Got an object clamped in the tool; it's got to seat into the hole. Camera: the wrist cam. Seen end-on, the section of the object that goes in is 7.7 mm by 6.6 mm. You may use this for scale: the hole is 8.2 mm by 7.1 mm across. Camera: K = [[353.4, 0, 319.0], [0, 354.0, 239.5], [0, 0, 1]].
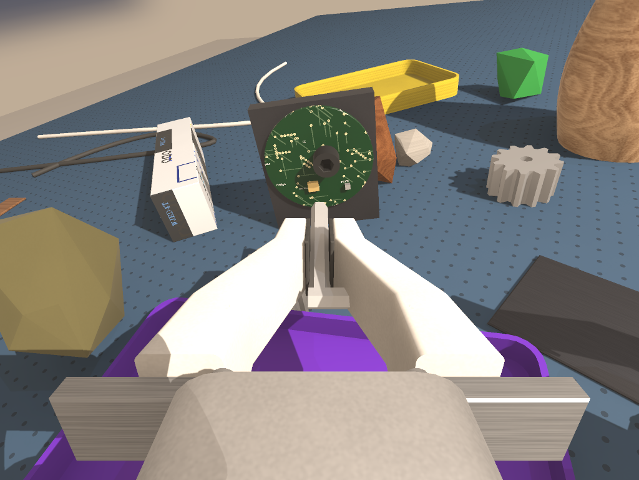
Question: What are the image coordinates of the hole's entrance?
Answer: (326, 165)
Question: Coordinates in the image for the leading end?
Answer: (319, 207)
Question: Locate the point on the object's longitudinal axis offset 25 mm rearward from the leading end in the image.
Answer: (319, 241)
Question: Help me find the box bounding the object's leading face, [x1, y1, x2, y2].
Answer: [312, 202, 326, 212]
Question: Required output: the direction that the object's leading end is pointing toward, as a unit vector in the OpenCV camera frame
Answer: [0.00, -0.62, 0.78]
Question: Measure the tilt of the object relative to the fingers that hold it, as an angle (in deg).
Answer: 14
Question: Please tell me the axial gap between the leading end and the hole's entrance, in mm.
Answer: 44
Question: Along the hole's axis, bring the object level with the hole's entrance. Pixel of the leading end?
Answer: (319, 164)
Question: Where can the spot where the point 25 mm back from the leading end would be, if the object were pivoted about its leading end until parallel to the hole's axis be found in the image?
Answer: (319, 241)
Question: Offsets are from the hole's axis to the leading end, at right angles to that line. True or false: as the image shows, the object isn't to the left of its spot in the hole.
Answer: False
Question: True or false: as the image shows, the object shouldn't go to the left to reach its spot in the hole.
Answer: True
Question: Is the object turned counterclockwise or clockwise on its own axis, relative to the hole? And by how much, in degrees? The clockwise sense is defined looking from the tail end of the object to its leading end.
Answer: 8° clockwise
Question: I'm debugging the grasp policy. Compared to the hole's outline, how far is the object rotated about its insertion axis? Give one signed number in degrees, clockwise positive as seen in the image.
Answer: 8°
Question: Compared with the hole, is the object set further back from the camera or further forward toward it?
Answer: Further forward
